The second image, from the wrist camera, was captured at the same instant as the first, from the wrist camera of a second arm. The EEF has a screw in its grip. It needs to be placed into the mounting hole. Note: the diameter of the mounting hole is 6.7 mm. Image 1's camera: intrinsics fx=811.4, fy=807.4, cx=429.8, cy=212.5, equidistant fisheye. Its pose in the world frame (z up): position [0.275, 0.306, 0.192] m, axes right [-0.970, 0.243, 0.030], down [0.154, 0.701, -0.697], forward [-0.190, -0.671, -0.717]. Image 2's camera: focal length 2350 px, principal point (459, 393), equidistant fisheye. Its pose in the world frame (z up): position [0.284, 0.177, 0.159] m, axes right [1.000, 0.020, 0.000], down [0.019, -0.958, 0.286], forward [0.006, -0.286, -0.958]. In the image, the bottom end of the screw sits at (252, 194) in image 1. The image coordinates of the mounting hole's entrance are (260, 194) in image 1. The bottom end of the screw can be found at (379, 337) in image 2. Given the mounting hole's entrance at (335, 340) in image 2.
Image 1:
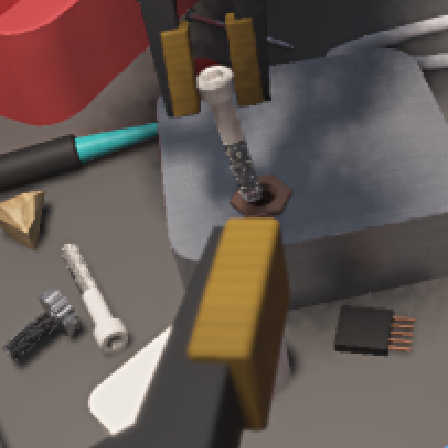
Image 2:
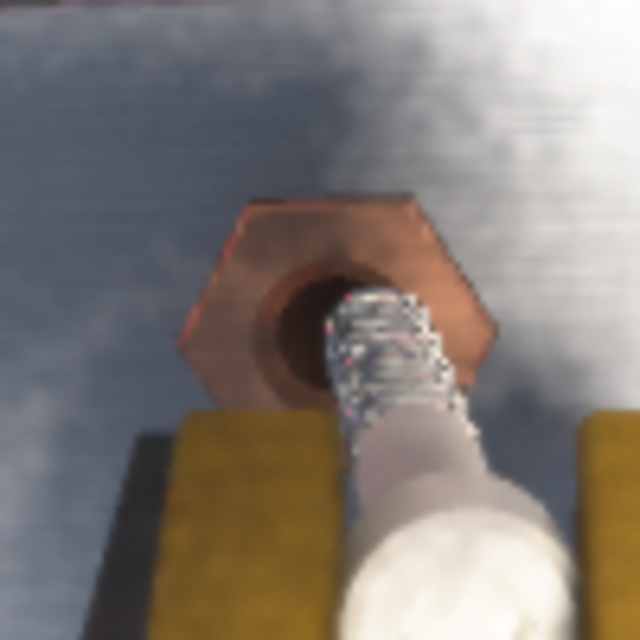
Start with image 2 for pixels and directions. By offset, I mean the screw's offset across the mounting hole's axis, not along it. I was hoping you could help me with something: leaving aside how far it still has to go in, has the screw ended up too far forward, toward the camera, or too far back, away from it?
forward
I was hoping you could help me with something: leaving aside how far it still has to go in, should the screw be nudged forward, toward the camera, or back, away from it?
back
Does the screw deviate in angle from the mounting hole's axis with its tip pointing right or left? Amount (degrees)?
6° left
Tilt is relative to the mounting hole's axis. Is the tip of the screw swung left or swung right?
It's swung left.
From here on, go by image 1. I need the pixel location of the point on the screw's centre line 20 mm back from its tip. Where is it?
(234, 141)
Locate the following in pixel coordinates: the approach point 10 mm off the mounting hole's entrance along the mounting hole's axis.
(256, 168)
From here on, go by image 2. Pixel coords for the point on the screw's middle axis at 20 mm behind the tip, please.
(413, 452)
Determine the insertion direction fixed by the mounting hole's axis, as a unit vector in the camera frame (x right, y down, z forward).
[0.00, -0.29, 0.96]
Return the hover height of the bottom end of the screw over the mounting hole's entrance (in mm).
0.8
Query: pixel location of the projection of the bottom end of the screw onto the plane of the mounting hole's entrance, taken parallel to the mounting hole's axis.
(379, 333)
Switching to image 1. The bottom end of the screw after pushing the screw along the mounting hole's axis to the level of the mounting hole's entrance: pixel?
(252, 196)
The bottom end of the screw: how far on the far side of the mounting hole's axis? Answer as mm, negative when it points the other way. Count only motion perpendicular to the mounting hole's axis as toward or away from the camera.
-0.4
